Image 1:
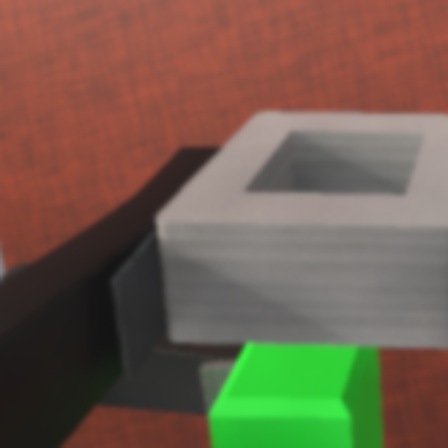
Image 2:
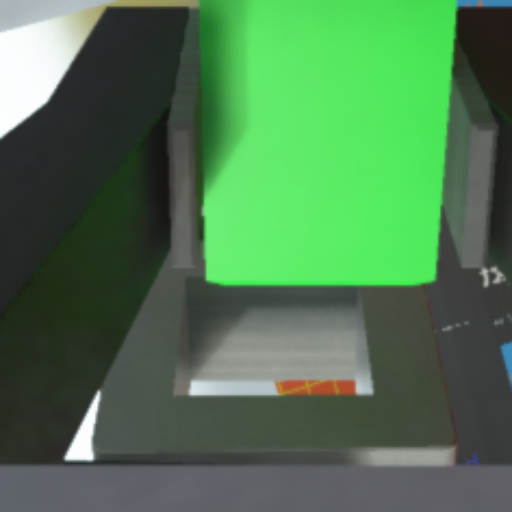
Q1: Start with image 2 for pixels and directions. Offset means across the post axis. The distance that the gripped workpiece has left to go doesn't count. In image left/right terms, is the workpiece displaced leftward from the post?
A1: Yes
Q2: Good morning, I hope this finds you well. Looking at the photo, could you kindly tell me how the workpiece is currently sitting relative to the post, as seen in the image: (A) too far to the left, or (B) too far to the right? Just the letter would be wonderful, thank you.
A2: A
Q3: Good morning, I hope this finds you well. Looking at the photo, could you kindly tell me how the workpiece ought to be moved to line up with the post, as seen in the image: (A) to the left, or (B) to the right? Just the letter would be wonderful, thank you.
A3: B
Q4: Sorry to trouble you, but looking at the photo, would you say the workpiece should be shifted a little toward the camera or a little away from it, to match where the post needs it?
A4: toward
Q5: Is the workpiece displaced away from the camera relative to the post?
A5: Yes
